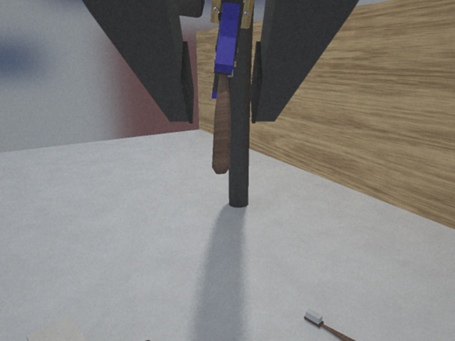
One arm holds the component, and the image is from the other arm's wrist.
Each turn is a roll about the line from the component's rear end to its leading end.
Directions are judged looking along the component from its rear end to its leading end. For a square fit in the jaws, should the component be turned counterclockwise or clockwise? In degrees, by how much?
17.2° counterclockwise
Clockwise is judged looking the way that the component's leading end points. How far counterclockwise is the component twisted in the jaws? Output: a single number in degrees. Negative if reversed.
-17.2
